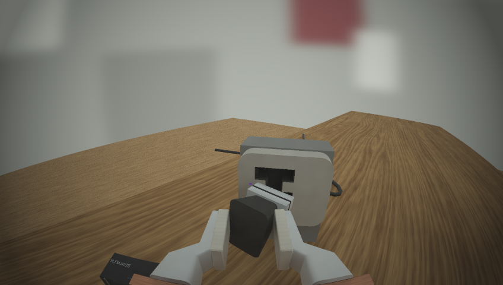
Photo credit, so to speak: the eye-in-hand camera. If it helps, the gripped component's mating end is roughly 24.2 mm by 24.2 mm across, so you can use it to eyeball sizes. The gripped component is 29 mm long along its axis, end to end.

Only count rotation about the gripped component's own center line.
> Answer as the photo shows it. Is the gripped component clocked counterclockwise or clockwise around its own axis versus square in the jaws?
clockwise
